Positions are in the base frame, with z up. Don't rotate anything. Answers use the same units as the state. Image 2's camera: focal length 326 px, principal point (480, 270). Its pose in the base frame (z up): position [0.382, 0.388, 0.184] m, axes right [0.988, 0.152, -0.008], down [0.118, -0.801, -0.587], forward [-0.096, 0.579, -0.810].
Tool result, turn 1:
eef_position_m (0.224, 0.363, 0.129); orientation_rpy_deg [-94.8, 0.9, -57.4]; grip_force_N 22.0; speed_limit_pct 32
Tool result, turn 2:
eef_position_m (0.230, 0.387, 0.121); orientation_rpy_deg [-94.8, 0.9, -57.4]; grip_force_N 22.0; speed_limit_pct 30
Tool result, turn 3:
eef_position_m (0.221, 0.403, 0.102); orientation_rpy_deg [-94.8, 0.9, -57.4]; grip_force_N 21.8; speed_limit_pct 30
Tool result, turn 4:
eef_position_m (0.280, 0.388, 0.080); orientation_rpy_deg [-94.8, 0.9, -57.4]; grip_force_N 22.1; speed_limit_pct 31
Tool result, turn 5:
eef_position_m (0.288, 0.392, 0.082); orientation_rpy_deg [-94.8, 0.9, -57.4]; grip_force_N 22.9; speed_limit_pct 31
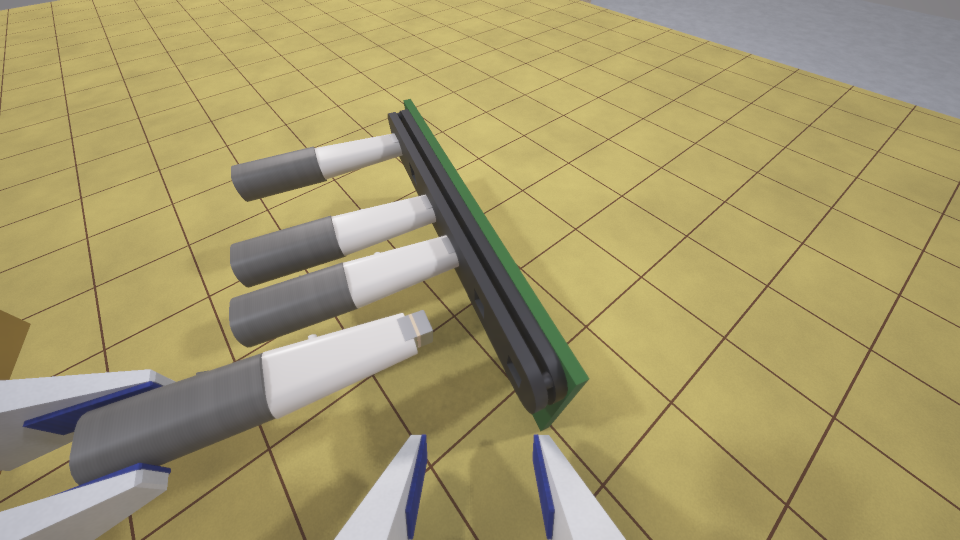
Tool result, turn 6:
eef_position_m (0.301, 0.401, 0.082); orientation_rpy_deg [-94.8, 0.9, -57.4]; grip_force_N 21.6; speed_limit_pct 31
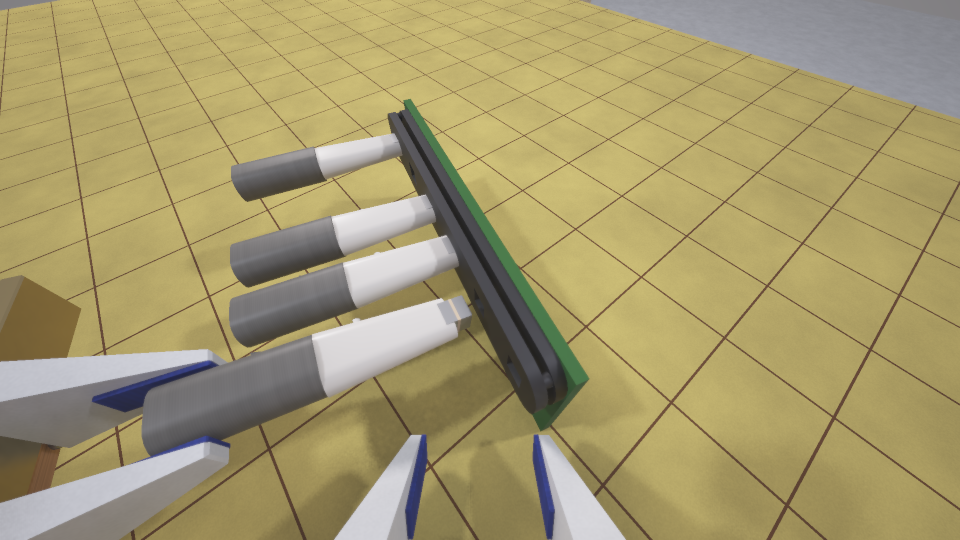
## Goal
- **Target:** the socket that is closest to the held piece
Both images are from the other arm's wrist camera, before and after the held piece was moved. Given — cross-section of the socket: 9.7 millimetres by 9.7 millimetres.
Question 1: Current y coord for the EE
0.401
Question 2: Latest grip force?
21.6 N
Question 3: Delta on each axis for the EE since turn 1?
(0.077, 0.038, -0.047)
